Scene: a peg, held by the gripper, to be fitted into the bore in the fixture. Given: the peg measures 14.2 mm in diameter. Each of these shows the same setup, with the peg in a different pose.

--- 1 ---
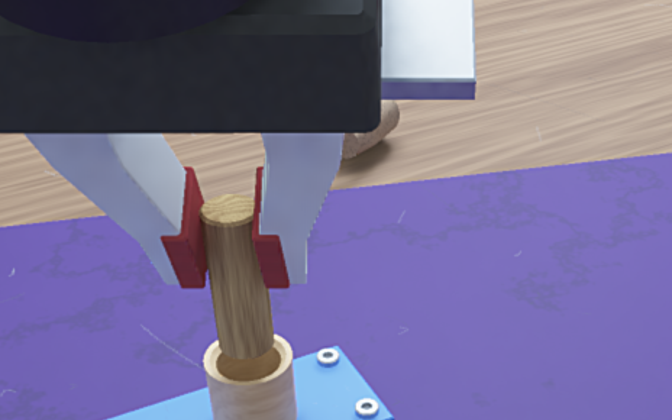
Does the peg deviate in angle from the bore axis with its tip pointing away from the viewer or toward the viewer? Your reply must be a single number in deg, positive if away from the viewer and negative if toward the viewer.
0

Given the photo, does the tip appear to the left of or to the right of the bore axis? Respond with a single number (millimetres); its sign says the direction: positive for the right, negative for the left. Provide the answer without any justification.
0.2

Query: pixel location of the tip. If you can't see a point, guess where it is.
[247, 343]

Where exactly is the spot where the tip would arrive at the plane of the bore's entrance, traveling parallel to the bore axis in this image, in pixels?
[248, 357]

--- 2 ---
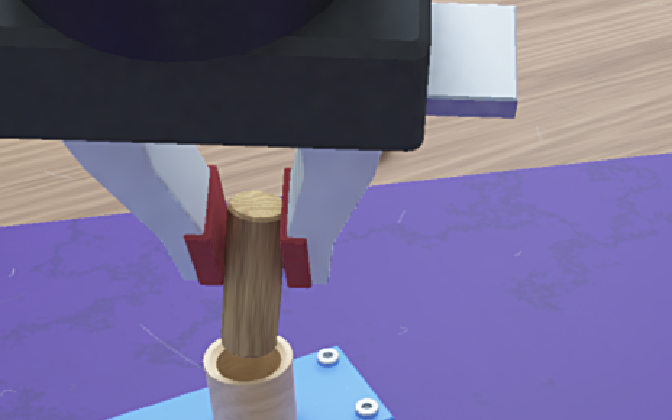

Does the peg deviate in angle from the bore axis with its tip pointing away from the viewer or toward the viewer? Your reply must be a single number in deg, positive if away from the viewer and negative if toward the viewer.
-1

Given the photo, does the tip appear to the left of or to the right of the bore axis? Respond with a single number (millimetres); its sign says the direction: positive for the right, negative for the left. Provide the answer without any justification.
0.7

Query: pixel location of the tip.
[248, 343]

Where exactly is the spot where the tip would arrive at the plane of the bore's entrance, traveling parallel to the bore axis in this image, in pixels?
[250, 359]
